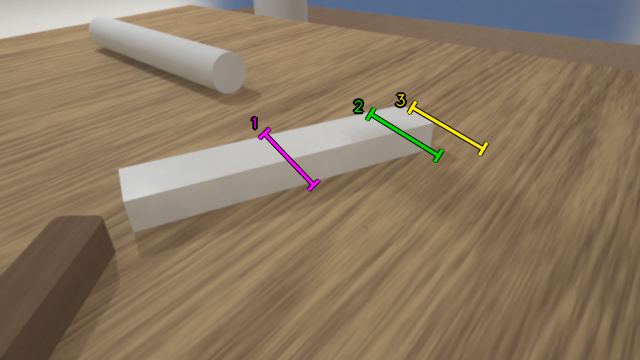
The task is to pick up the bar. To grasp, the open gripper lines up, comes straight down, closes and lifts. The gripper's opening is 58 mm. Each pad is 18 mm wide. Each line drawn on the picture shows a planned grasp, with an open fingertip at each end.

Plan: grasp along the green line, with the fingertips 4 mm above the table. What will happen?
It's held firmly, and lifts cleanly.
